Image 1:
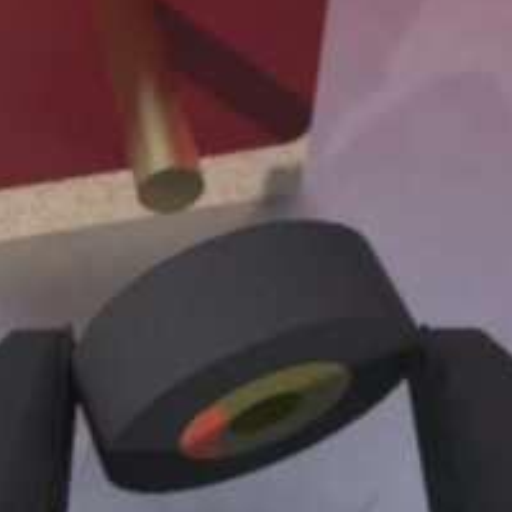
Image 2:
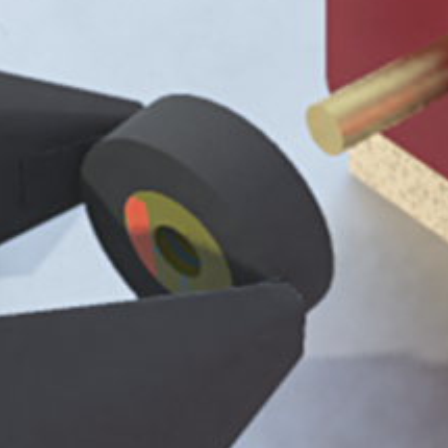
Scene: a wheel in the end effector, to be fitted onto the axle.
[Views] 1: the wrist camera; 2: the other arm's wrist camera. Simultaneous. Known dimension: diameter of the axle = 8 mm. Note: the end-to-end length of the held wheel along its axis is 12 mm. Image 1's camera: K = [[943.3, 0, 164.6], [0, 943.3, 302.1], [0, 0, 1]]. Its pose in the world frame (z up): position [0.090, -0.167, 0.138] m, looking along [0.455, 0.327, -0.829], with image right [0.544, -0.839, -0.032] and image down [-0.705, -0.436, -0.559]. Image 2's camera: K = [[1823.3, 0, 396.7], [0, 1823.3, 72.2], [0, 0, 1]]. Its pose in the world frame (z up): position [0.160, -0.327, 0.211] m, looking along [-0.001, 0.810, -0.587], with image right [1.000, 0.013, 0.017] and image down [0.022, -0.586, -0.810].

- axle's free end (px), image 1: (171, 191)
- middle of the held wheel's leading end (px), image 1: (222, 319)
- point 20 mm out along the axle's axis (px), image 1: (206, 334)
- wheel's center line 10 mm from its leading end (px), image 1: (259, 398)
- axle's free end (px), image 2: (324, 130)
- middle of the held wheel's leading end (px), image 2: (237, 201)
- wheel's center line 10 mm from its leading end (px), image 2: (186, 243)
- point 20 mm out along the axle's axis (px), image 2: (210, 191)
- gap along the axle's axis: 17.4 mm
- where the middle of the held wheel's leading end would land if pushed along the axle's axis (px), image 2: (334, 147)
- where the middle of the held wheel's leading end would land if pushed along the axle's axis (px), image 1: (190, 198)
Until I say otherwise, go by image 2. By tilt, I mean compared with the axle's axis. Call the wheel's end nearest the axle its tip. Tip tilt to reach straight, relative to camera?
4° toward the camera.
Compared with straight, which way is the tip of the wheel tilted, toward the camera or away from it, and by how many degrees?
Away from the camera, 4°
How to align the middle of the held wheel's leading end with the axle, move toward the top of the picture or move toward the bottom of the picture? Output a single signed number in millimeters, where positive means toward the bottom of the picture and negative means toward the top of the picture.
-2.9
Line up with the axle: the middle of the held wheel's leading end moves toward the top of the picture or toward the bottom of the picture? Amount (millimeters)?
up, 2.9 mm
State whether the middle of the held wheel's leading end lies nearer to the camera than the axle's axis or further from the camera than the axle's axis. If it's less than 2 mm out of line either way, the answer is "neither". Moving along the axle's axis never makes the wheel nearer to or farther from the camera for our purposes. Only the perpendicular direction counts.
neither
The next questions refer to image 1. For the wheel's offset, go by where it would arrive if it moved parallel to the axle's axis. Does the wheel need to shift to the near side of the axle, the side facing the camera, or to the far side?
near
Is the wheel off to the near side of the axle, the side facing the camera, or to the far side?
far
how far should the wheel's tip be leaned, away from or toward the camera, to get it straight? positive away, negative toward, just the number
+6°
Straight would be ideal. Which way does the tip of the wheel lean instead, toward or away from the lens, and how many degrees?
Toward the lens, 6°
